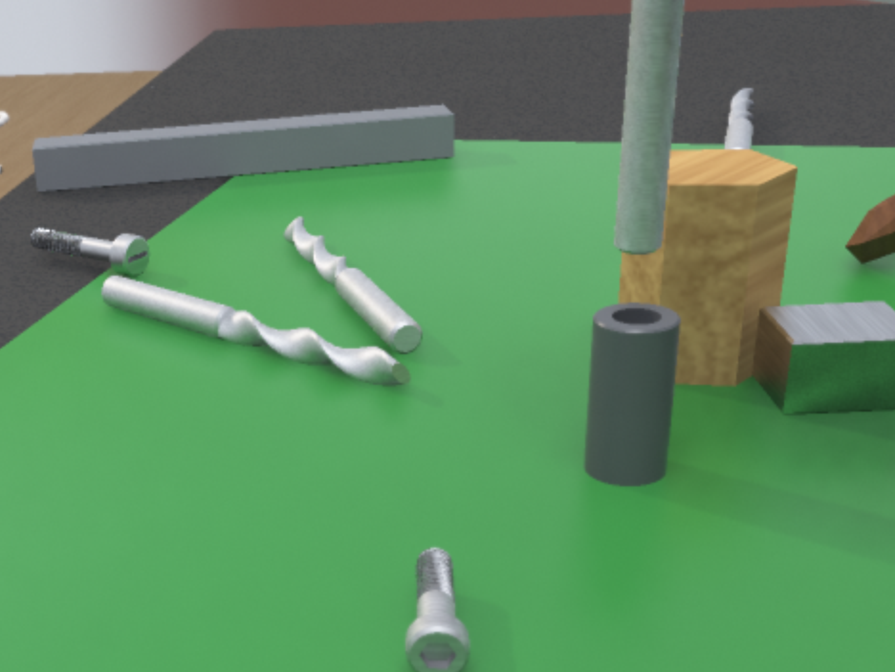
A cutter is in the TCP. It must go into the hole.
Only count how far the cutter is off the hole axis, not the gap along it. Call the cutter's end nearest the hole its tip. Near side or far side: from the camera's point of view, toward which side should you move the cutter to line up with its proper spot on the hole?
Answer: Near side
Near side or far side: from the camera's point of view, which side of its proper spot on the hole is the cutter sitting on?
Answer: Far side
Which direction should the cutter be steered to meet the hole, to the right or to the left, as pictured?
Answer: It should be steered to the right.
